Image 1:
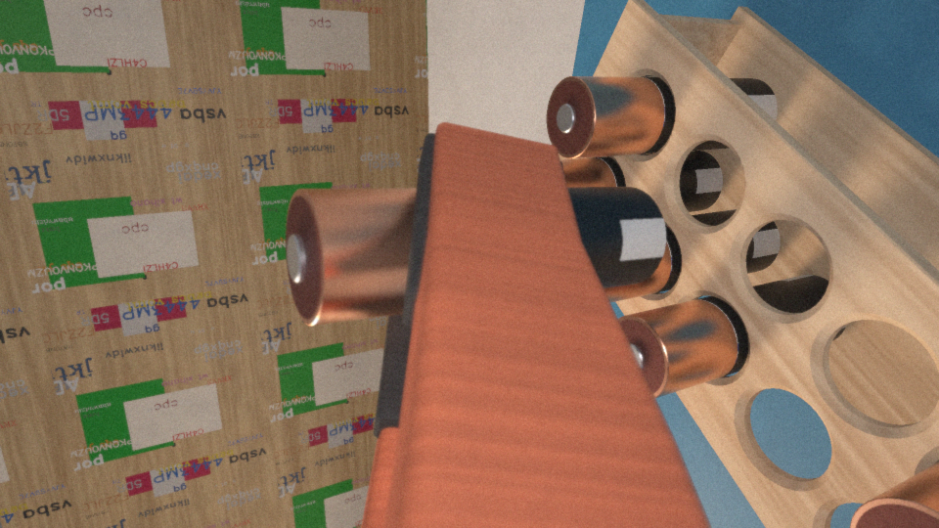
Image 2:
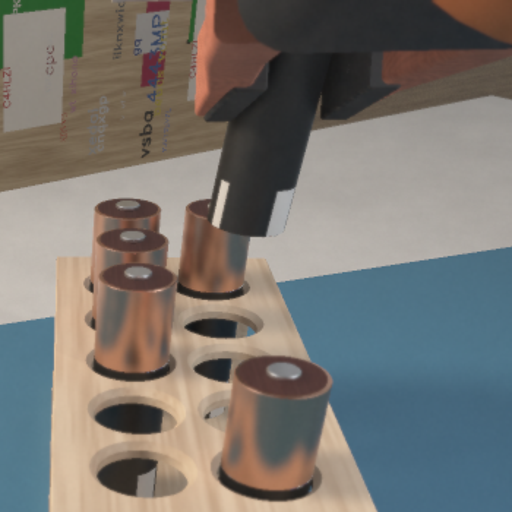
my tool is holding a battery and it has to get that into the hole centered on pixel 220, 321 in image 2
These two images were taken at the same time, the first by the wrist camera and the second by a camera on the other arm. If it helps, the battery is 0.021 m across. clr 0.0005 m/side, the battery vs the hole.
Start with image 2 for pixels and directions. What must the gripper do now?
Swing the battery's rear end 5° to the left, pivoting on its tip. Move the battery 3 mm to the left and 13 mm away from the viewer. Then slide it straight in.
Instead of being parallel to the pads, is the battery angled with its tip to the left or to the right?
Left
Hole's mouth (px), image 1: [701, 184]
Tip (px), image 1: [628, 235]
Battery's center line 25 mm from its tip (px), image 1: [535, 242]
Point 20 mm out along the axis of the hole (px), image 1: [642, 190]
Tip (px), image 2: [245, 224]
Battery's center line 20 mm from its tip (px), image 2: [263, 149]
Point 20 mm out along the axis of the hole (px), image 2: [229, 257]
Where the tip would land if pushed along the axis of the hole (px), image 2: [228, 339]
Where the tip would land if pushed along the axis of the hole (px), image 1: [736, 219]
